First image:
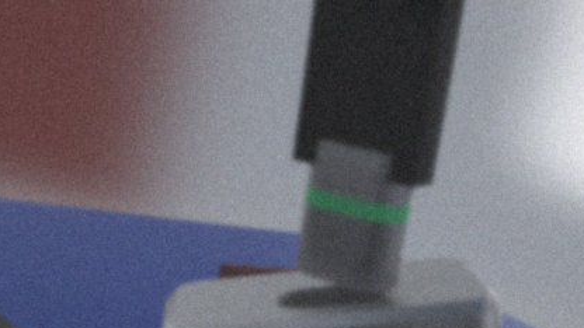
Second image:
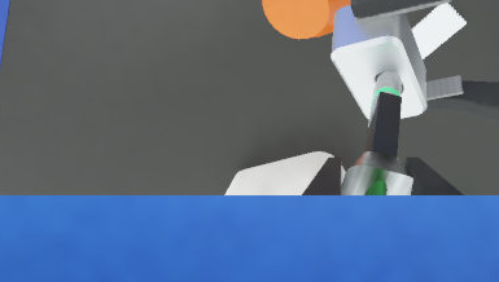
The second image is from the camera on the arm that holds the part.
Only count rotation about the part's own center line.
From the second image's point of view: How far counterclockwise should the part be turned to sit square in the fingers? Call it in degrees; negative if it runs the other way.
12.2
